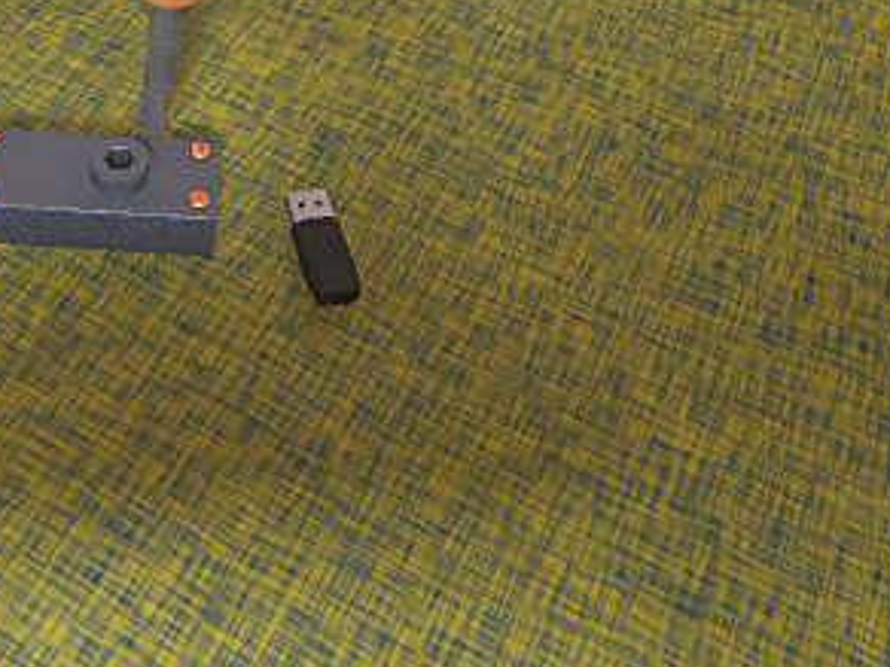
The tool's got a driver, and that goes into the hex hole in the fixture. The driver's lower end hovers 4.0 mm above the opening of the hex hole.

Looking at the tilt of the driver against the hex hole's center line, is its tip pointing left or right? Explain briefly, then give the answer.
Tip at (153, 127)
30 mm back along its center line: (163, 40)
If it were straight, that would be at (159, 40)
The difference has a component of 4.7 px right
At about 4.0 px/mm, that's 4.7 / 4.0 = 1.2 mm
Its top leans asin(1.2 / 30) = 2° that way, so its tip points left
Answer: Left

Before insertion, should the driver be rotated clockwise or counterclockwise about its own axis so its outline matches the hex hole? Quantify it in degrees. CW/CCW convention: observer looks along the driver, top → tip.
Unclear from this view: probably between 26° clockwise and 7° counterclockwise. I'd look again from closer, or from another side.

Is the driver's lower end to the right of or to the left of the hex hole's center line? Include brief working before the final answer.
Tip at (153, 127), hex hole at (119, 157)
Gap along the axis ≈ 4.0 mm
Pushed straight in, it lands at (152, 137)
Its miss has a component of 31.8 px right
Scale that way ≈ 3.56 px/mm
Offset = 31.8 / 3.56 = 8.9 mm
Answer: Right

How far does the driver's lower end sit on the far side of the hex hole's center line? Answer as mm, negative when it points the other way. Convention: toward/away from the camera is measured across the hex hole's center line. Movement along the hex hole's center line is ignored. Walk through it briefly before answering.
Tip at (153, 127), hex hole at (119, 157)
Gap along the axis ≈ 4.0 mm
Pushed straight in, it lands at (152, 137)
Its miss has a component of 21.7 px to the far side
Scale that way ≈ 2.64 px/mm
Offset = 21.7 / 2.64 = 8.2 mm
Answer: +8.2

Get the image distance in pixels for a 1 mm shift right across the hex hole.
3.6
